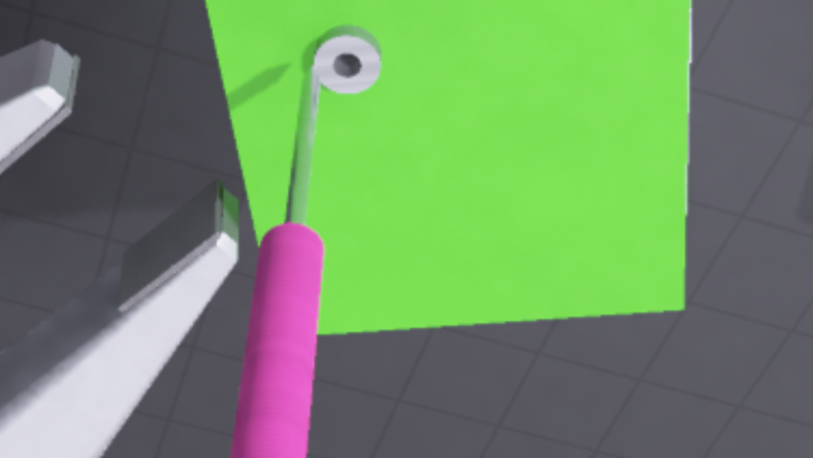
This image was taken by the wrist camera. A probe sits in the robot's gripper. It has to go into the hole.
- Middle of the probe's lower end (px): x=312, y=67
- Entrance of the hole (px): x=347, y=65
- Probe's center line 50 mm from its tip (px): x=278, y=366
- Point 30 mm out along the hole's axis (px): x=334, y=225
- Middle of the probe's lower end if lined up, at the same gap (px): x=346, y=73
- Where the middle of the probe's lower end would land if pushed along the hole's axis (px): x=313, y=58
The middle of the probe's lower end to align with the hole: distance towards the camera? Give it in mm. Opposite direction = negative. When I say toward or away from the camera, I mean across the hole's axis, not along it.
-0.4
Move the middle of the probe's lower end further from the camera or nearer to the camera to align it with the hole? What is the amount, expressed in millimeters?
Further, 0.4 mm
